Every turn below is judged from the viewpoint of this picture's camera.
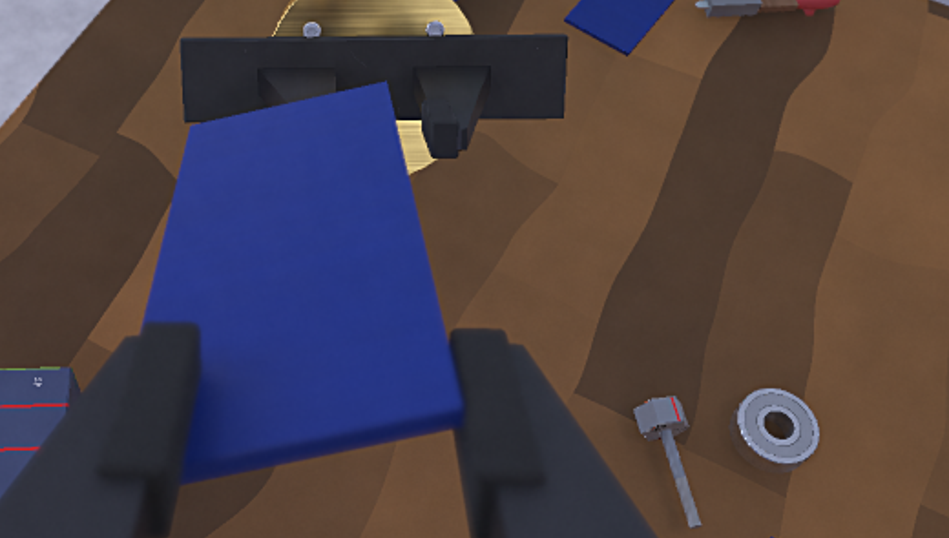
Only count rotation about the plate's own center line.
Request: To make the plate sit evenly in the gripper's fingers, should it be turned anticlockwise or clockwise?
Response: Clockwise

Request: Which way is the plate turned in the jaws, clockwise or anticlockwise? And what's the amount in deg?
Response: Anticlockwise, 14.2°
